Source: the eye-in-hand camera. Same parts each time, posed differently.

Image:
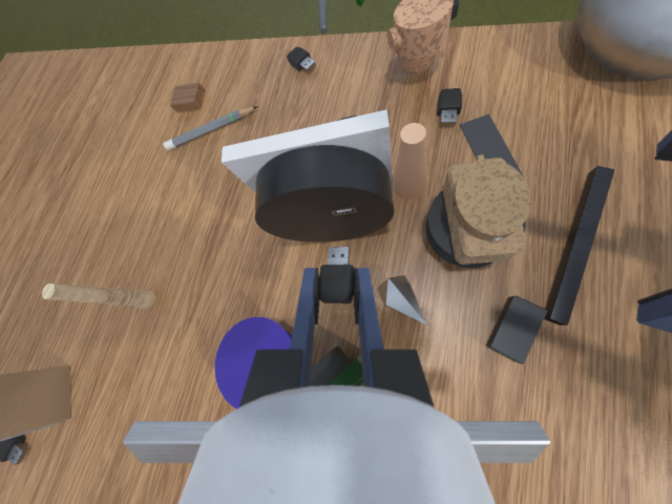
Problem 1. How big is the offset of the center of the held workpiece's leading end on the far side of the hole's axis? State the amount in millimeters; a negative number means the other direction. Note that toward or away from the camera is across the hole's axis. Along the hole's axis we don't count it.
-3.1
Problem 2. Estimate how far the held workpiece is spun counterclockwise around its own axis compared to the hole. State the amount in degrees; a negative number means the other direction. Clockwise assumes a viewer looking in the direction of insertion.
1
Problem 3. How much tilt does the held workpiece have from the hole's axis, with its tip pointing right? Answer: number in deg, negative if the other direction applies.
7

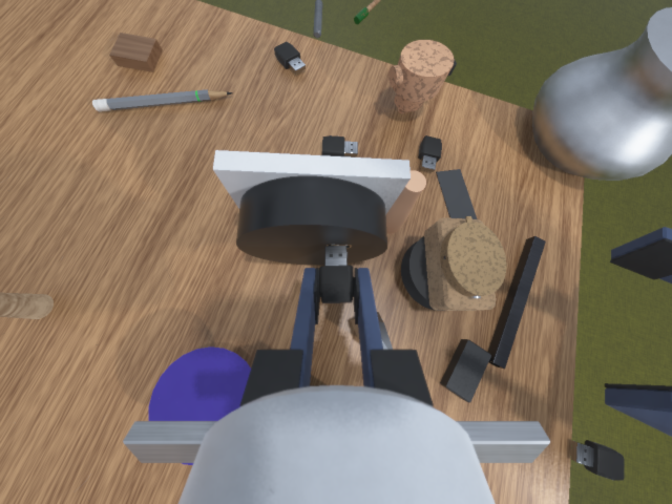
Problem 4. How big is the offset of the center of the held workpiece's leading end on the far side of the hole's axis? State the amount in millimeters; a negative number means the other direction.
-3.9
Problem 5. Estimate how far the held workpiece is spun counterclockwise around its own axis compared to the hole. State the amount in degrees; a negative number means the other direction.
9
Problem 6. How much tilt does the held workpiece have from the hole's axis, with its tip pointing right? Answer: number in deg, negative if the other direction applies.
-1

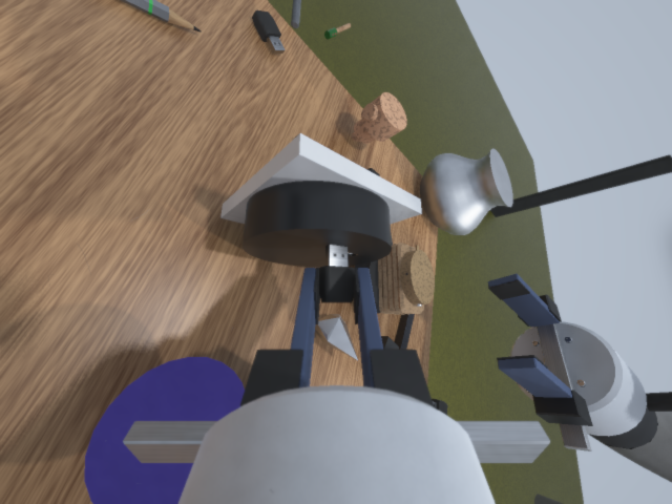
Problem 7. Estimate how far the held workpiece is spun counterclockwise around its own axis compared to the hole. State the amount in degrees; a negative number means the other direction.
10
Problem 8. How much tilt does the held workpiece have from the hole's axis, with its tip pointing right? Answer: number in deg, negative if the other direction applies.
0

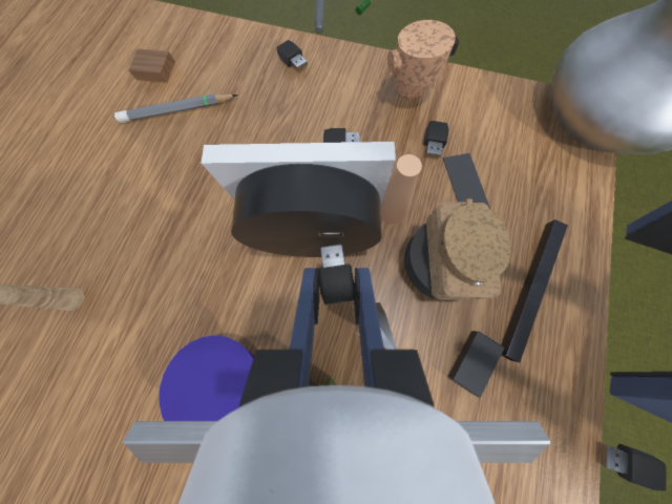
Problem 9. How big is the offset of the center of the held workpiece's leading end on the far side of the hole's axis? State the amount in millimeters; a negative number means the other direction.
-2.2
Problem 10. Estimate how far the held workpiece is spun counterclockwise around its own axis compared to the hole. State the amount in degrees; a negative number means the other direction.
-2
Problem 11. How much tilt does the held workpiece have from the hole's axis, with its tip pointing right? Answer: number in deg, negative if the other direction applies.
-8

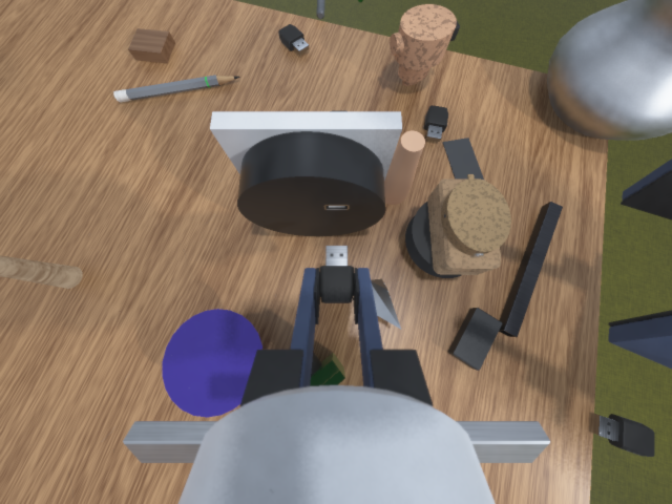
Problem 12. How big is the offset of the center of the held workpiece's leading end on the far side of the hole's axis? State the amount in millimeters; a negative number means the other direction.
0.0
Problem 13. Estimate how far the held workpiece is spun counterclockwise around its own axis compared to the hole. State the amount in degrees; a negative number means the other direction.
0
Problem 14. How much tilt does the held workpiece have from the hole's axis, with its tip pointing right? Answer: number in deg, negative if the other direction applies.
0

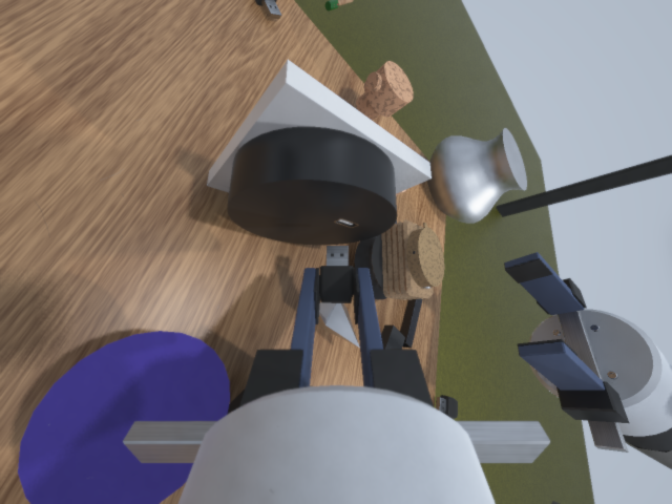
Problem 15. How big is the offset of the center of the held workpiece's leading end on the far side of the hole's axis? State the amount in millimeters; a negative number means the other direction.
5.0
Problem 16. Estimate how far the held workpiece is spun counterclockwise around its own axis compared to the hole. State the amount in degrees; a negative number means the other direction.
43
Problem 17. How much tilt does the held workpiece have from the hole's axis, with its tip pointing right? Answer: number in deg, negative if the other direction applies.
1

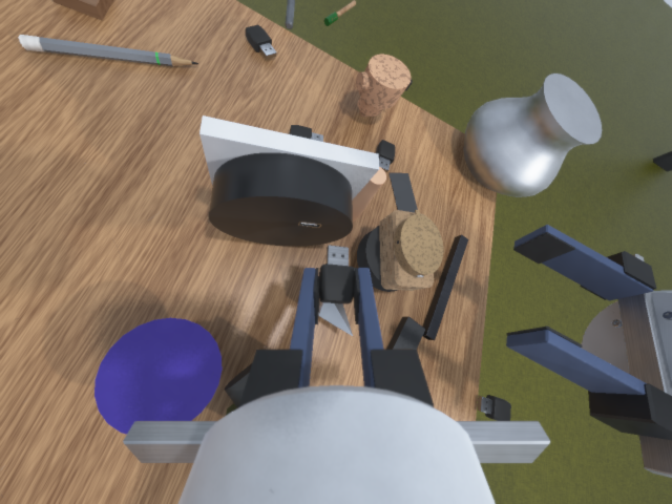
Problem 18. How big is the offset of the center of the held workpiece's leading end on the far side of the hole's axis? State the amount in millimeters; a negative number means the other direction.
-12.8
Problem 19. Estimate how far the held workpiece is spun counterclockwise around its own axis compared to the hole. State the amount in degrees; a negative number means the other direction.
4
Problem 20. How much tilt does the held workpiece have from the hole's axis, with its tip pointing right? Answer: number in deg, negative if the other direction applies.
2

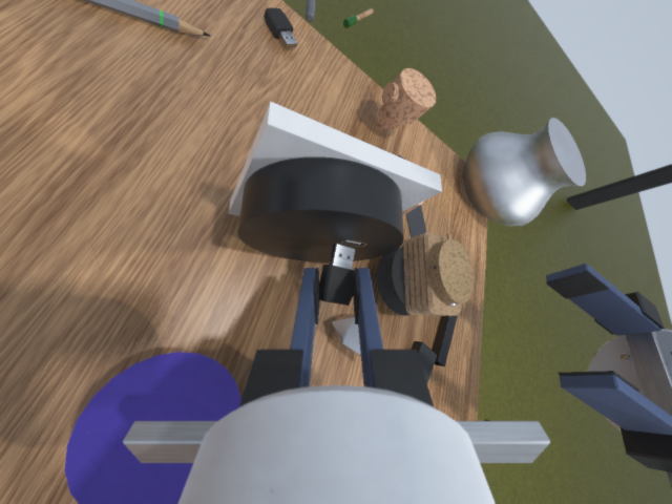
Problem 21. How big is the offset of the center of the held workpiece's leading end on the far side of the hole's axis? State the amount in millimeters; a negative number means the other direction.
-0.2
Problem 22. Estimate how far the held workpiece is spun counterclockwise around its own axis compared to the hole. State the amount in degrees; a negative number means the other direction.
0
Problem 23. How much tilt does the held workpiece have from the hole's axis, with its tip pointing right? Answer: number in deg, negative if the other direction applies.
10
